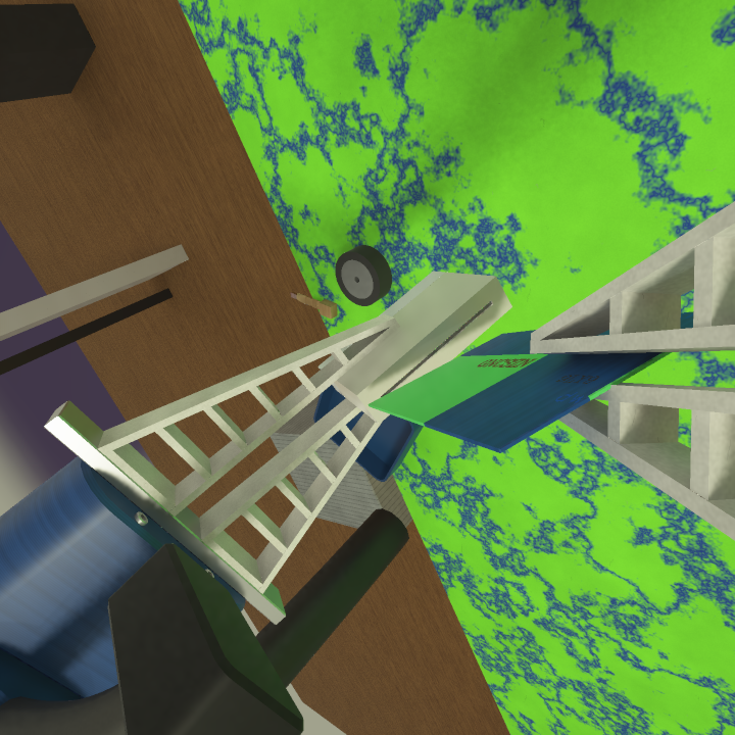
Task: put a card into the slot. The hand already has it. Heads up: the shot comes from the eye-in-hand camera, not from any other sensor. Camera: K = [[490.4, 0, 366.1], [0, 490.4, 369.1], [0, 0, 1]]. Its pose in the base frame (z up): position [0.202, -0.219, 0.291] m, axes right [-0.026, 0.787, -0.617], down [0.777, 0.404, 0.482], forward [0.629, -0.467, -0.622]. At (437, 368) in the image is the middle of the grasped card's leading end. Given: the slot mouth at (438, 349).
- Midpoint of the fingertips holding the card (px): (551, 367)
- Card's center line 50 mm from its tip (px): (516, 371)
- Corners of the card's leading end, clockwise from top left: (371, 402), (498, 335), (499, 337), (372, 404)
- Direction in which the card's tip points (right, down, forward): [-0.24, -0.01, 0.97]
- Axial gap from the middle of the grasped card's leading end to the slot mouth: 10.2 mm
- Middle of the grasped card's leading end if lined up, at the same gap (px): (453, 354)
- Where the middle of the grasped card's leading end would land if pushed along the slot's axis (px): (423, 362)

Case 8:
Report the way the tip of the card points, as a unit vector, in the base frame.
[0.61, -0.65, -0.46]

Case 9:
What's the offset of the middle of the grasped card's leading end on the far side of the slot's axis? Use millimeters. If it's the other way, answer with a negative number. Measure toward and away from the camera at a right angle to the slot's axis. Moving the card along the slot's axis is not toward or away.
-3.8

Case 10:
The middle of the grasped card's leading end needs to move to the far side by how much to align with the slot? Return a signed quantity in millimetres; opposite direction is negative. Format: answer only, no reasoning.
+3.8

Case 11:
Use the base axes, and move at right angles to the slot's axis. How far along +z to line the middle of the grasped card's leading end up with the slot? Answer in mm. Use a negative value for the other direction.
-6.5

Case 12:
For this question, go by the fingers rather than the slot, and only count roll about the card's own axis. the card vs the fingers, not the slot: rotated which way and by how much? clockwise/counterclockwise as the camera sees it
counterclockwise, 27°

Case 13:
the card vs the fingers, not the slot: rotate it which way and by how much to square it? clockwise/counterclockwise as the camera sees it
clockwise, 27°

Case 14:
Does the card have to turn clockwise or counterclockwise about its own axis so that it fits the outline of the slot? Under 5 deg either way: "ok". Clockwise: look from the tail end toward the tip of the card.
Counterclockwise

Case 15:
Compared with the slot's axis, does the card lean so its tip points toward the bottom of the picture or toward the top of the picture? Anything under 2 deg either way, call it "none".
Down

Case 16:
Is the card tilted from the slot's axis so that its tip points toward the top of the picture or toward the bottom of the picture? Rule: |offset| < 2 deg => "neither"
Down

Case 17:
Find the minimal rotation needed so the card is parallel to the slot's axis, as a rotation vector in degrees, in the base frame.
[-5, 4, -13]

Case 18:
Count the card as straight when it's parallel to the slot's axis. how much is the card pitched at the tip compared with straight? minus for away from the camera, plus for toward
-12°

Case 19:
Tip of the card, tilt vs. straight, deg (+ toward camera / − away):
-12°

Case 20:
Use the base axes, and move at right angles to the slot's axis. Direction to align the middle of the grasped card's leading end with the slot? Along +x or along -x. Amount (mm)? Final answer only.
-x, 3.2 mm
